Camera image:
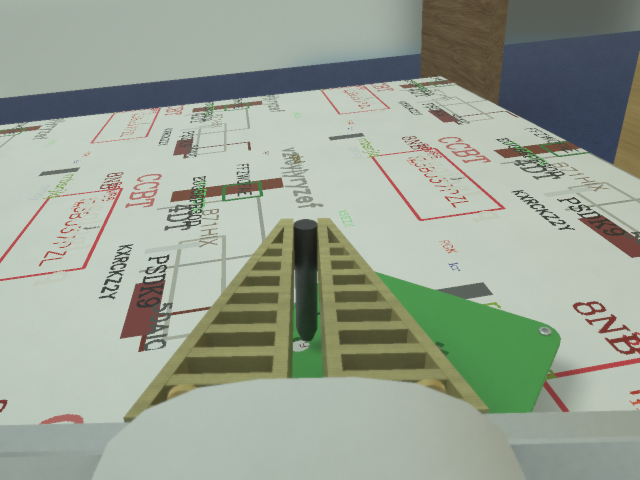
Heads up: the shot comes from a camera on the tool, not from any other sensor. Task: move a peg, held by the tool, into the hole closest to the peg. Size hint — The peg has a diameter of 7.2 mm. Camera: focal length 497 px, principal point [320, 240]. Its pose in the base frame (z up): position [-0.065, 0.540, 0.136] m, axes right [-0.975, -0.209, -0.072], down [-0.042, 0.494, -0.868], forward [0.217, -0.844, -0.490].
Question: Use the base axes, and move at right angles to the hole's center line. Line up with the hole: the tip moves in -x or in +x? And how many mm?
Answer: 3.5 mm +x

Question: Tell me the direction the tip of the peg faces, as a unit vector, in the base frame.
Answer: [0.07, 0.04, -1.00]

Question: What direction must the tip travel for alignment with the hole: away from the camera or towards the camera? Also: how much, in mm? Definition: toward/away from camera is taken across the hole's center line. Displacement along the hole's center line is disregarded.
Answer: 2.3 mm away

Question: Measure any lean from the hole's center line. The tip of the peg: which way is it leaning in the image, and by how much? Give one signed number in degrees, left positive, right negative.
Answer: 4°

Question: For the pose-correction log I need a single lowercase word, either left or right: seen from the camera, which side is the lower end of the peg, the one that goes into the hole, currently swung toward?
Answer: left
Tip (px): [307, 337]
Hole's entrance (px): [299, 344]
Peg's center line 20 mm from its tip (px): [306, 288]
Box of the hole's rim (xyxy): [288, 336, 309, 351]
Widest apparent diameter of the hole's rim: 22 px
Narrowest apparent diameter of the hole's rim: 14 px
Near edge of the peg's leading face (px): [307, 341]
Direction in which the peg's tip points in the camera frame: [0.00, 0.88, 0.47]
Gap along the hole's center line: 4.3 mm
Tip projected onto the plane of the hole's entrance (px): [308, 347]
